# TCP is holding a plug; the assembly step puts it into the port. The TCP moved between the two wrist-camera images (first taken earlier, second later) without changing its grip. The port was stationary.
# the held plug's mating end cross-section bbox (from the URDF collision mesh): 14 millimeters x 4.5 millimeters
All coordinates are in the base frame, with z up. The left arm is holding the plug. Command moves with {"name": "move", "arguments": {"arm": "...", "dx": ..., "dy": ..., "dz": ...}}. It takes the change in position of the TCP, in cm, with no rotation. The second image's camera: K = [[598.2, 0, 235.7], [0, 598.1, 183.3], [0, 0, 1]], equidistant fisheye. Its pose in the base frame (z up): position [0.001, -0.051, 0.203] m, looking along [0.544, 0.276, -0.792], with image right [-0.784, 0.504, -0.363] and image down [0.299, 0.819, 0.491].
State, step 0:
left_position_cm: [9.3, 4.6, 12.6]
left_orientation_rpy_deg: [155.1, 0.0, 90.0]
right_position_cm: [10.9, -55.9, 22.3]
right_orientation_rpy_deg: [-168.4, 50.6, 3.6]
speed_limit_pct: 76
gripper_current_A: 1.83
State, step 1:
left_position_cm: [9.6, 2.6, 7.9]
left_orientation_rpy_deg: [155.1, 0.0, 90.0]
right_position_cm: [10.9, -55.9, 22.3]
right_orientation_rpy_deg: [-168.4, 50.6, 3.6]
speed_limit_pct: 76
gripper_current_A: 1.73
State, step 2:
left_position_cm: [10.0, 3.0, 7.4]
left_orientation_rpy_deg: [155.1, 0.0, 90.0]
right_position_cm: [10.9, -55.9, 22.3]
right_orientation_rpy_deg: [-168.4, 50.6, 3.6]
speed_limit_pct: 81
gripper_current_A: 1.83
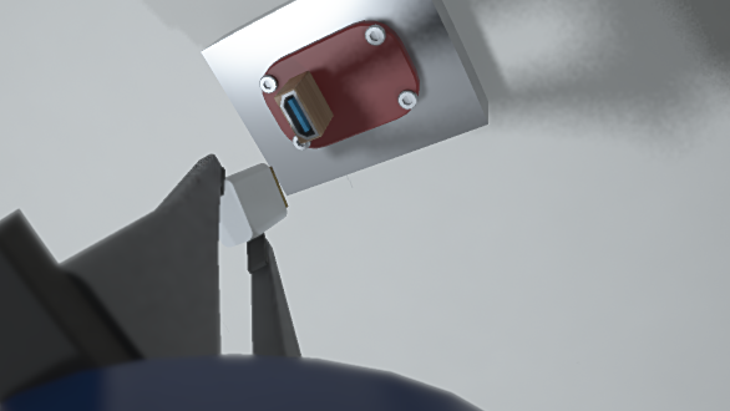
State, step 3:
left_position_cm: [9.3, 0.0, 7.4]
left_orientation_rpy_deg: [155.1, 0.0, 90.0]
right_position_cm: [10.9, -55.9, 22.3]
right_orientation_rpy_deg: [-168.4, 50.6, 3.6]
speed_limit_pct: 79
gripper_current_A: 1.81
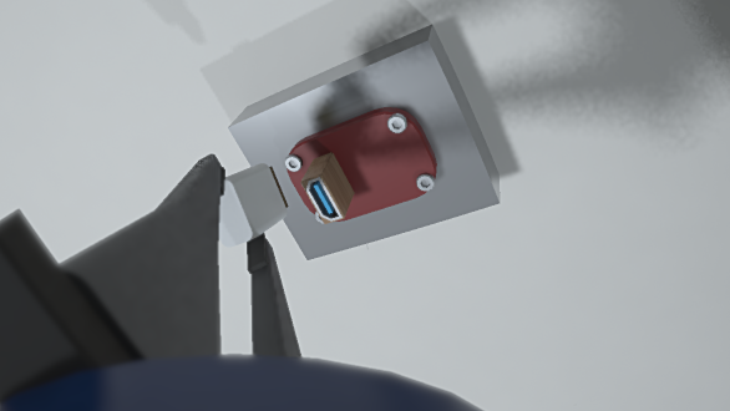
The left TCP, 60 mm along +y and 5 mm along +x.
{"name": "move", "arguments": {"arm": "left", "dx": 0.5, "dy": 6.0, "dz": 0.0}}
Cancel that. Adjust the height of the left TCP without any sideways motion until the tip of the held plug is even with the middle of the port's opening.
{"name": "move", "arguments": {"arm": "left", "dx": 0.0, "dy": 0.0, "dz": -0.6}}
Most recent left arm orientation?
[155.1, 0.0, 90.0]
